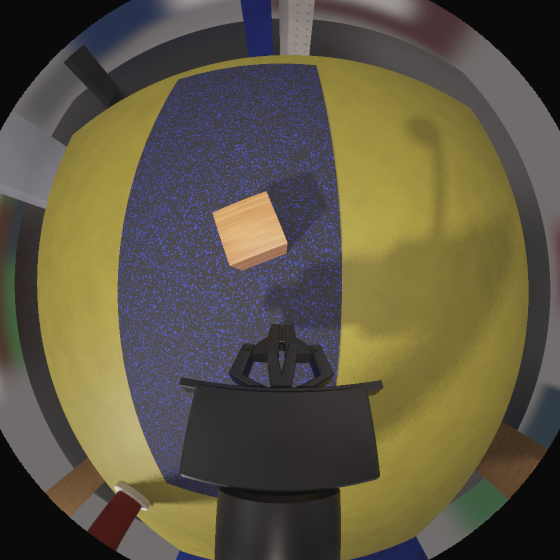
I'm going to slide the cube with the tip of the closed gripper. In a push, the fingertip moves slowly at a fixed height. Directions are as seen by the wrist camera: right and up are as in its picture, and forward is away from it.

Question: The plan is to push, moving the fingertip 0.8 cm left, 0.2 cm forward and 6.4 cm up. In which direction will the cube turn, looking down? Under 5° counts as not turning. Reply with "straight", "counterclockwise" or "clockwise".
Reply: counterclockwise

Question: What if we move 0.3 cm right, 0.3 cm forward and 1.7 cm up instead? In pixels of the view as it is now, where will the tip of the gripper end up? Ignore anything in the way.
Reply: [285, 306]

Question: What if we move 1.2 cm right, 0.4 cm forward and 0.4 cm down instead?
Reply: [297, 332]

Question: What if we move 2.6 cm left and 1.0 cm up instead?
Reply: [246, 316]

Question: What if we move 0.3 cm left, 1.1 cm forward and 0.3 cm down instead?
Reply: [278, 329]
